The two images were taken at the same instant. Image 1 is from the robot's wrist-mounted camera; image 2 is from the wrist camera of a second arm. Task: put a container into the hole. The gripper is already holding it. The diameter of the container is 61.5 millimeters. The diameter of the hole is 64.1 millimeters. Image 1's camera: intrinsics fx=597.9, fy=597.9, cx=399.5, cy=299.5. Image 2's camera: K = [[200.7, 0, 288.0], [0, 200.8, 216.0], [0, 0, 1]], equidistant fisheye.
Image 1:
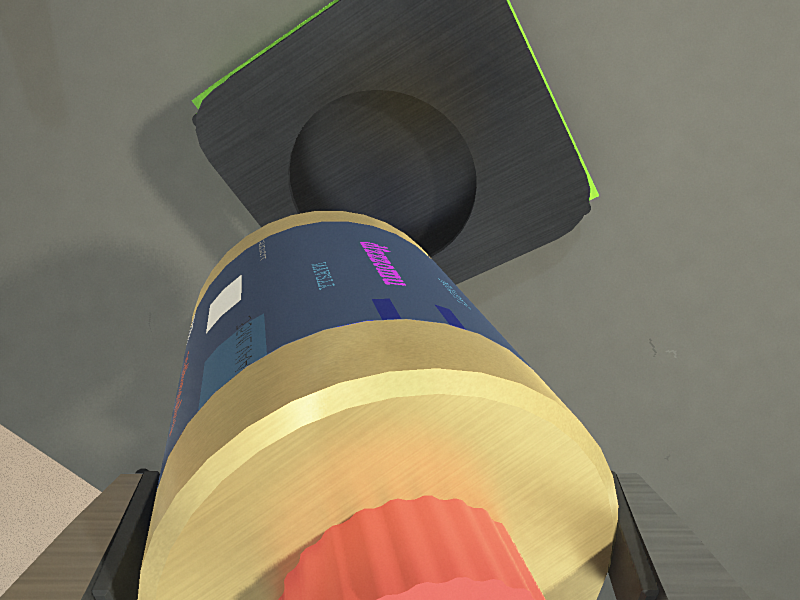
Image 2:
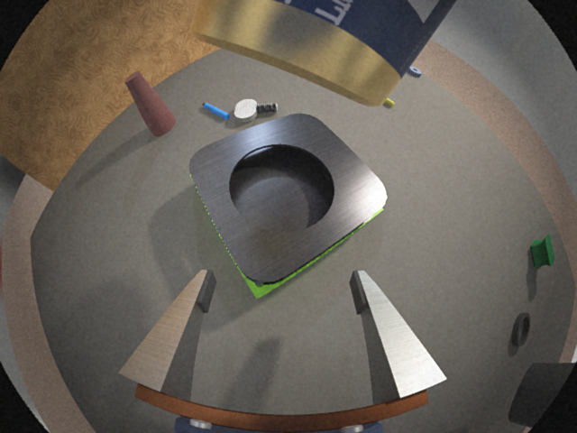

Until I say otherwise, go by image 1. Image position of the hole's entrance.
[381, 186]
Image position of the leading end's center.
[326, 334]
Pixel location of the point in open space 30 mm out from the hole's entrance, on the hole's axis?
[369, 227]
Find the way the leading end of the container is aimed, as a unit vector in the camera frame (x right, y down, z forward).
[-0.23, -0.37, 0.90]
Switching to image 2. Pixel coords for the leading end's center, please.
[289, 58]
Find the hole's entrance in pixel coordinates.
[282, 181]
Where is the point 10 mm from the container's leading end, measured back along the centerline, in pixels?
[303, 31]
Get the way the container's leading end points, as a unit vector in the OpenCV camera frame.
[-0.41, 0.58, 0.71]
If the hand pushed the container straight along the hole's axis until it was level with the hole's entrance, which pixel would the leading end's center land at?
[275, 189]
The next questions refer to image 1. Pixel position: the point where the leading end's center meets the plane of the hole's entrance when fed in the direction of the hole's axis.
[368, 200]
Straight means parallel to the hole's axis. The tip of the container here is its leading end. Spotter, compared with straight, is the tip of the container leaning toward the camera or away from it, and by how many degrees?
Away from the camera, 17°
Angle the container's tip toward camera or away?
toward
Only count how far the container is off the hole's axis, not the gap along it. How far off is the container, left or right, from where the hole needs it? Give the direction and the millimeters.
2.9 mm left
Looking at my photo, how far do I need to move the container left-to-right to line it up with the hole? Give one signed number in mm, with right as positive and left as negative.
+2.9 mm
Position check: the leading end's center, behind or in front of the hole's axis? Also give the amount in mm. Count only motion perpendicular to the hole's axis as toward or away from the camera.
6.6 mm behind
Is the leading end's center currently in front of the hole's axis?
no
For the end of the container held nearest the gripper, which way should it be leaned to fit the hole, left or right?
left
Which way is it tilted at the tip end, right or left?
left
